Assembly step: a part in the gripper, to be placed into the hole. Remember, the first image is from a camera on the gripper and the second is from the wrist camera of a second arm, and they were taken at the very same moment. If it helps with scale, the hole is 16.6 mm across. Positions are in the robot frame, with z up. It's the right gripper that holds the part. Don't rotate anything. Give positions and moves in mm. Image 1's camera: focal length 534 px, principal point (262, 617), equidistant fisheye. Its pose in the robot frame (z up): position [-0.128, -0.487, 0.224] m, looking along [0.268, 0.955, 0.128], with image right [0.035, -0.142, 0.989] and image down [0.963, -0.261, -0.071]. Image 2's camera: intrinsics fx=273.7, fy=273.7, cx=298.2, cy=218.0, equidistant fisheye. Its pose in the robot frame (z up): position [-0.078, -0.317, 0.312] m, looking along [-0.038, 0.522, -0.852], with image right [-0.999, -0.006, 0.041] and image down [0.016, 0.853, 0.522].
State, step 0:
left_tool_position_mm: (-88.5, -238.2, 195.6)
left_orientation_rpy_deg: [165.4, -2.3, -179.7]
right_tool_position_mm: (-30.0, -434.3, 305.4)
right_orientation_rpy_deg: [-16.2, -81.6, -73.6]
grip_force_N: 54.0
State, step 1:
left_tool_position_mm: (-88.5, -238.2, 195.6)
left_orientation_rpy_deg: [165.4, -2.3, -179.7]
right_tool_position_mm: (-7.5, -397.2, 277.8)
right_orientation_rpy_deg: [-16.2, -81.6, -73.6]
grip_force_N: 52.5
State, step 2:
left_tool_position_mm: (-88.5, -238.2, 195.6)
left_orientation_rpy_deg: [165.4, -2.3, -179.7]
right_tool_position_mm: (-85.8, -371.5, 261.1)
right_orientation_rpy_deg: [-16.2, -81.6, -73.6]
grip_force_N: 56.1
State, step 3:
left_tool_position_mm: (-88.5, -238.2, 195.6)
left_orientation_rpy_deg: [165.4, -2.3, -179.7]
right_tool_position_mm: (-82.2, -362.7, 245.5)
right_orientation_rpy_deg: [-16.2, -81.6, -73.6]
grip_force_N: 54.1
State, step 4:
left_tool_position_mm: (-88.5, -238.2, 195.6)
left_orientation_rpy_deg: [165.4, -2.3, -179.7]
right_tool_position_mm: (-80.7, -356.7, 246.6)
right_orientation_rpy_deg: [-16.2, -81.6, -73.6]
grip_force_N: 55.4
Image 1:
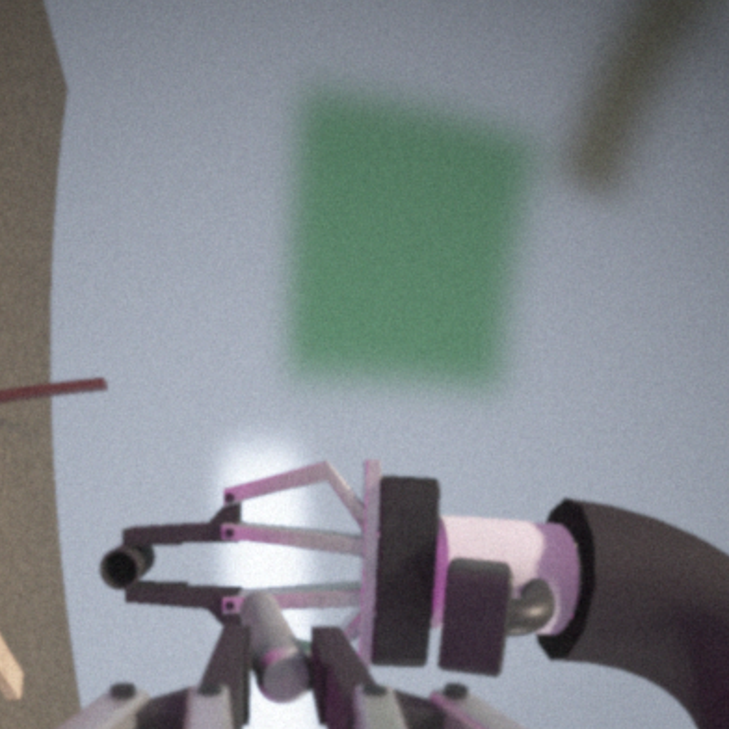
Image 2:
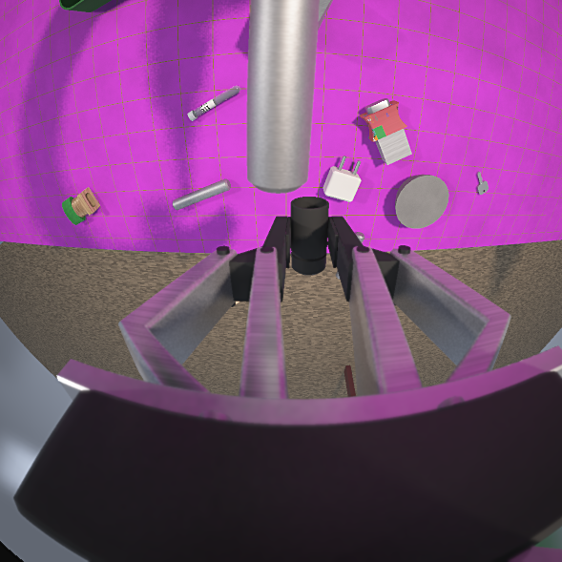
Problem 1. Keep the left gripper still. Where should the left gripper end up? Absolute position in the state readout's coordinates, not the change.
(-88.5, -238.2, 195.6)
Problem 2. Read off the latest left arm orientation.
[165.4, -2.3, -179.7]
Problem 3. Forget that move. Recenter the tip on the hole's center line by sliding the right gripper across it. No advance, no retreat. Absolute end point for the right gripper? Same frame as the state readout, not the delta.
(-94.0, -348.1, 185.8)
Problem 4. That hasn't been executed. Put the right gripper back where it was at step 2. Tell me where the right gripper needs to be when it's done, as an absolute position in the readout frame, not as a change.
(-85.8, -371.5, 261.1)
